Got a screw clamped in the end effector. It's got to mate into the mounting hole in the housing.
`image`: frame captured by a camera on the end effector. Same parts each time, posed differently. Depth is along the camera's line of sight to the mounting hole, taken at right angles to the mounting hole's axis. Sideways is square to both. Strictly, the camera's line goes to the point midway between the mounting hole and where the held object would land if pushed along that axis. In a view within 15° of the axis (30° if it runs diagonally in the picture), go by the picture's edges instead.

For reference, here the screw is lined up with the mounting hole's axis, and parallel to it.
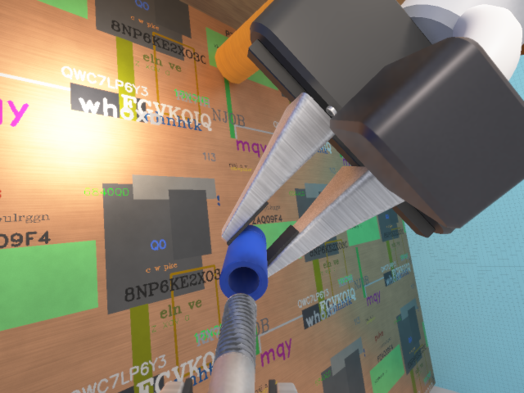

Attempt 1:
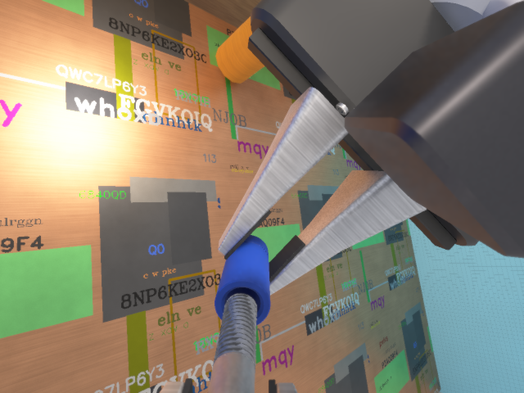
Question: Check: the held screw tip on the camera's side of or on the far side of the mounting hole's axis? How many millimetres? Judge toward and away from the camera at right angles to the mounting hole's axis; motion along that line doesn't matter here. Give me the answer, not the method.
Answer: Far side, 0.3 mm

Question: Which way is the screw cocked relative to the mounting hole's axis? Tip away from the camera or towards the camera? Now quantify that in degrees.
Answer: 0°

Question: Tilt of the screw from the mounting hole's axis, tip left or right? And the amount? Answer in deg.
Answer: 0°

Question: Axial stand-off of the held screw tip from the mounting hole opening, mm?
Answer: 0.2 mm

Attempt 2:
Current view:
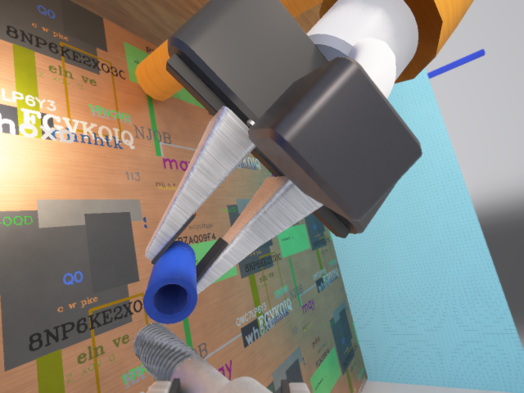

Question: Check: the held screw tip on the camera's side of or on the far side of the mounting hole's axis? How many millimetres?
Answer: Far side, 3.8 mm

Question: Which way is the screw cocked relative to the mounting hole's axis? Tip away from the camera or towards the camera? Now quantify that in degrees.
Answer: Away, 14°

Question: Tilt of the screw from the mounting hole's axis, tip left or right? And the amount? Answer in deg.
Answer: Left, 26°

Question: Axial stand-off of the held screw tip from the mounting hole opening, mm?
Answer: 14.4 mm

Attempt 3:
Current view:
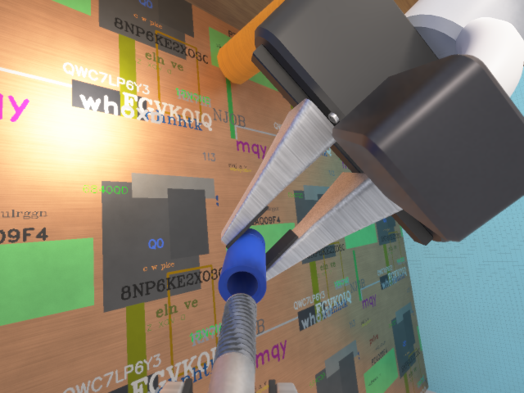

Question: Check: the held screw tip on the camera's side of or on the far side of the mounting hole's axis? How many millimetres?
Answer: Camera's side, 1.8 mm

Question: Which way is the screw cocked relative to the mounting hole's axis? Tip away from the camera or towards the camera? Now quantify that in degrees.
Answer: 0°

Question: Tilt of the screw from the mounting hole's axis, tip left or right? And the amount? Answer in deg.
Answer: 0°

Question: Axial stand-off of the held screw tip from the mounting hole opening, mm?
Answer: 13.5 mm

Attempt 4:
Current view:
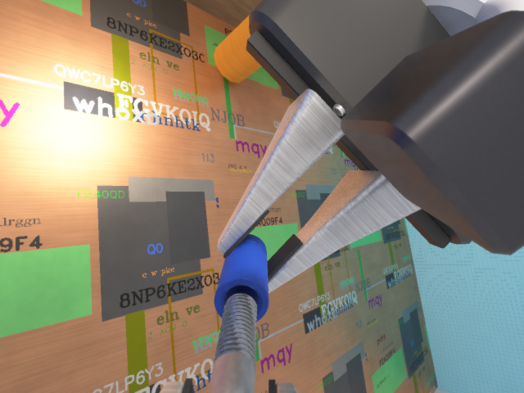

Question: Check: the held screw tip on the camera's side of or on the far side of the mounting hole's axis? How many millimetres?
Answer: Camera's side, 0.1 mm

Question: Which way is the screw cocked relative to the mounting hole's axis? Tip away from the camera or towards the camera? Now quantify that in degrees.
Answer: 0°

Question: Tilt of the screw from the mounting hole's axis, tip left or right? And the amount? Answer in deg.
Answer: 0°

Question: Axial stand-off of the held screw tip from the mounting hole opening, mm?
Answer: 2.0 mm

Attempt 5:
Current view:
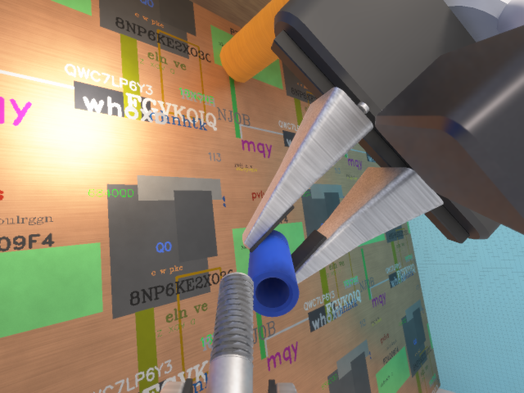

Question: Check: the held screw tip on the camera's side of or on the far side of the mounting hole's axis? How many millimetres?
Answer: Camera's side, 8.2 mm

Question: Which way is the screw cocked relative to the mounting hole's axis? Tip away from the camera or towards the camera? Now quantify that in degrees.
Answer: Towards, 19°

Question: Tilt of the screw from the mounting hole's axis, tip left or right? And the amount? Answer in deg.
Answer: Left, 2°

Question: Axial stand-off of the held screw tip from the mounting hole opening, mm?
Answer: 7.1 mm

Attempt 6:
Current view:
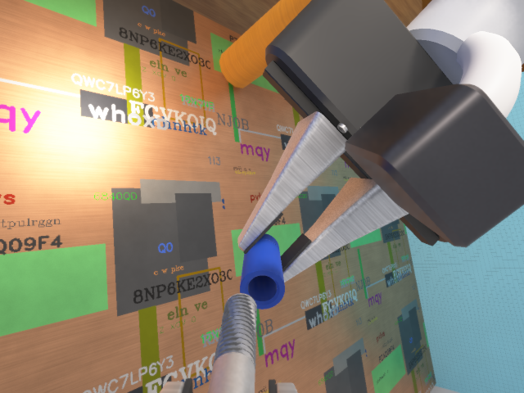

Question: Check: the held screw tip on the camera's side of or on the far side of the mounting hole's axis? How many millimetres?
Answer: Camera's side, 6.5 mm

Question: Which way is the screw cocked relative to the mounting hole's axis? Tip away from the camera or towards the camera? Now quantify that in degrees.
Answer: 0°

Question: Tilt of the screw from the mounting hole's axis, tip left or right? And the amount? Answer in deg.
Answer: 0°

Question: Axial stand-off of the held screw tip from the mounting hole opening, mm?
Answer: 19.5 mm

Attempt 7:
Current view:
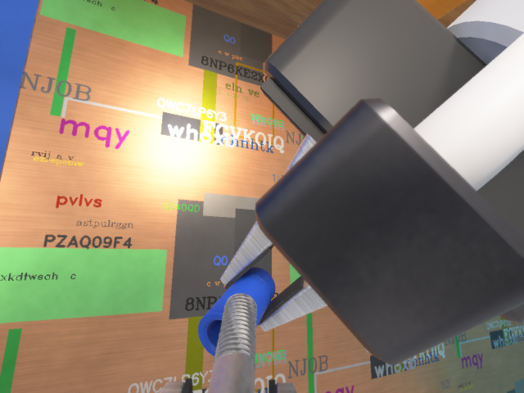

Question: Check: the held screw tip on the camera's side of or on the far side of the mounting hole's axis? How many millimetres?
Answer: Camera's side, 16.0 mm

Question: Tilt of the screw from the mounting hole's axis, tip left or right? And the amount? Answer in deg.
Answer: Left, 18°

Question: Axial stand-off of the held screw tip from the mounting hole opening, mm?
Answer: 1.6 mm
